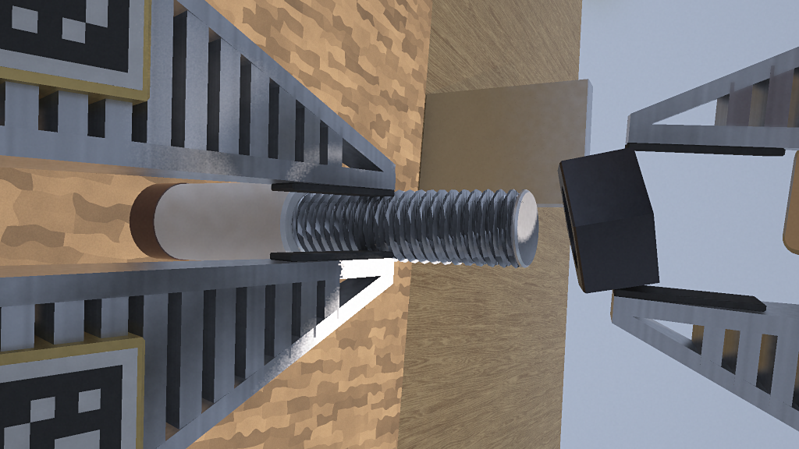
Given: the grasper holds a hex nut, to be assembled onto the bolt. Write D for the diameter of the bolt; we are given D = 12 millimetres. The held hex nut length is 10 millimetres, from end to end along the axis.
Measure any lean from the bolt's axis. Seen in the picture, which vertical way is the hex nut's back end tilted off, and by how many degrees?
Up, 11.2°
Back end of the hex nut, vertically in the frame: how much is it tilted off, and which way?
11.2°, up
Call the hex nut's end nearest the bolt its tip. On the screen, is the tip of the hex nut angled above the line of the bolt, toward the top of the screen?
No
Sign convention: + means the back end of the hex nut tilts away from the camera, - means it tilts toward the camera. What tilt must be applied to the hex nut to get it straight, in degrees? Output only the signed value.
-15.1
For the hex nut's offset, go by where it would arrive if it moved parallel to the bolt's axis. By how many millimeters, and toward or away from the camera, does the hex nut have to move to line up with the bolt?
5.4 mm toward the camera.
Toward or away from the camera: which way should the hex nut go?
Toward the camera
